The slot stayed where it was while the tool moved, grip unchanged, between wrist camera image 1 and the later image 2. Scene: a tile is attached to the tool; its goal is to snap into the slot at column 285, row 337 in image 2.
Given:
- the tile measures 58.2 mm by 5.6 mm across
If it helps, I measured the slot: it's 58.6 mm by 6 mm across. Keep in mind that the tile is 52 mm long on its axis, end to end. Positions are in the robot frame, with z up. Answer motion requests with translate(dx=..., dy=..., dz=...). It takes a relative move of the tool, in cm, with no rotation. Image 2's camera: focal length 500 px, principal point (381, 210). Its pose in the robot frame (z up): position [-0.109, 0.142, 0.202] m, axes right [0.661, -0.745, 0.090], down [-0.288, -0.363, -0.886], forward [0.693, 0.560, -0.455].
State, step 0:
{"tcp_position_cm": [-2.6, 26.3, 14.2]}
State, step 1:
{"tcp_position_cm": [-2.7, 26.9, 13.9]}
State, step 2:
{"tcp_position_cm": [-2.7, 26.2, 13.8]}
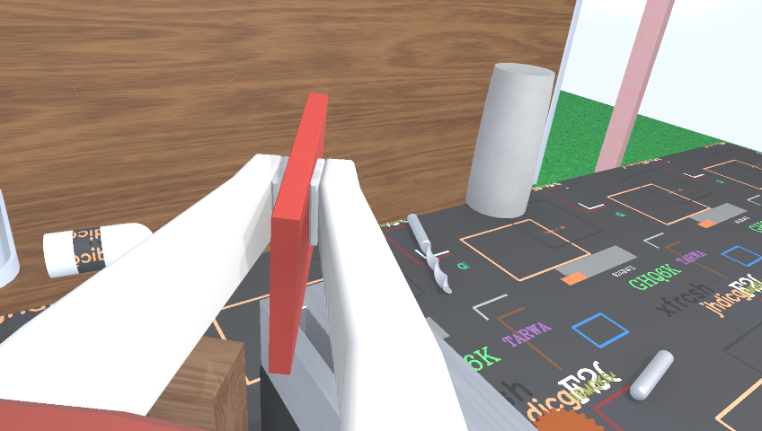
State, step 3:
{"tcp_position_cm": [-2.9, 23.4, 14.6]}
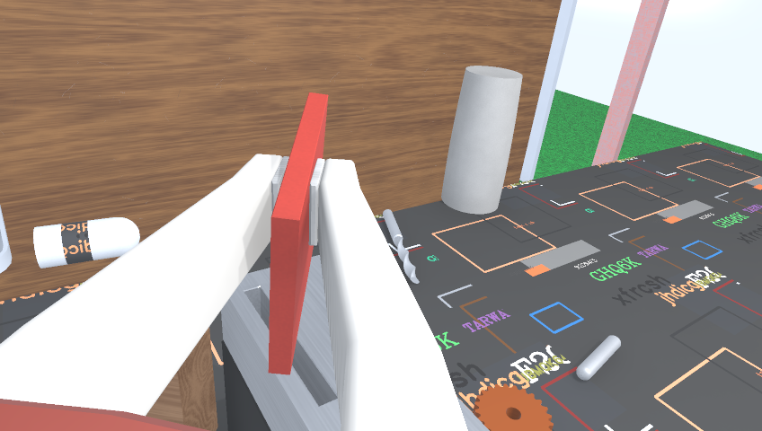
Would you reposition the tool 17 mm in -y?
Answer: translate(dx=0.0, dy=-1.7, dz=0.0)
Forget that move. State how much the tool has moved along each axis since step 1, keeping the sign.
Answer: [-0.2, -3.5, 0.7]
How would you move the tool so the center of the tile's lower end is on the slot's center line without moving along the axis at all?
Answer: translate(dx=-0.2, dy=0.3, dz=0.0)
